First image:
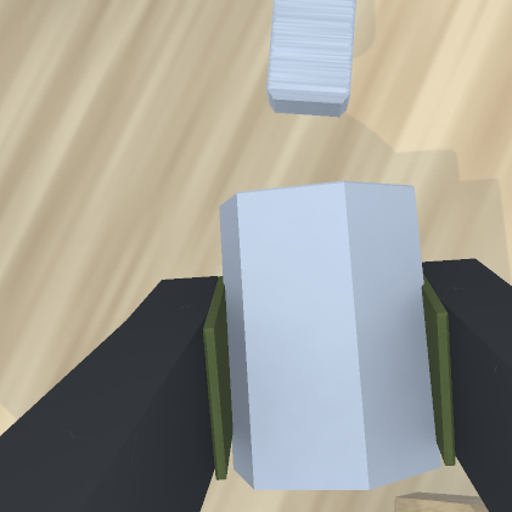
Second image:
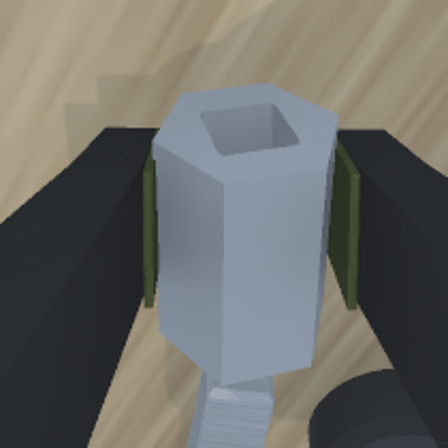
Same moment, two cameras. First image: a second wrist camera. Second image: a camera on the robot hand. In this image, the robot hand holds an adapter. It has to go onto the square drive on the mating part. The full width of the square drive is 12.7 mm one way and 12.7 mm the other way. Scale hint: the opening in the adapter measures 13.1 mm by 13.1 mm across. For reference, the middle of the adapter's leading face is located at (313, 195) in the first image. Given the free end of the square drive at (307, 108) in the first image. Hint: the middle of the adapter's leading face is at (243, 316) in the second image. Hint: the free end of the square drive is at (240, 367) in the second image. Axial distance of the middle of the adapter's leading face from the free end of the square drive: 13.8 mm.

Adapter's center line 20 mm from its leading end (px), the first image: (323, 328)
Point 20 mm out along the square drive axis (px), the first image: (298, 235)
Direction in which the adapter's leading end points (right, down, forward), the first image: [-0.07, -0.98, 0.18]
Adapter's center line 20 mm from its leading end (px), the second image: (245, 227)
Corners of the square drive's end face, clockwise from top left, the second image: (213, 342), (266, 348), (270, 394), (213, 388)
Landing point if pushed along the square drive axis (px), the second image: (231, 372)
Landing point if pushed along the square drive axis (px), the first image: (319, 107)
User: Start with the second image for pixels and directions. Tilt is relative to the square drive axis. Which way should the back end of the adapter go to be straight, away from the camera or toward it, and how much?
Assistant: Away from the camera, 2 degrees.
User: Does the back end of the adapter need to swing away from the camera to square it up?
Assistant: Yes
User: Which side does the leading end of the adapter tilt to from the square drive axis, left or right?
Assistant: Right
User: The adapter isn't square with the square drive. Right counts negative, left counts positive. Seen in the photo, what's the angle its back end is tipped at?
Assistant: 8°
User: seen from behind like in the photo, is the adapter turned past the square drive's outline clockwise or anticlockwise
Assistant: anticlockwise
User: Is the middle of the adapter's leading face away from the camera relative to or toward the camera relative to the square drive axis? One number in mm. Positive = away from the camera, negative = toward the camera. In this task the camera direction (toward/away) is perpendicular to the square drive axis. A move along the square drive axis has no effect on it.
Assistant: -1.7
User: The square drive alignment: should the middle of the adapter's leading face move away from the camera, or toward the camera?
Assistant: Away
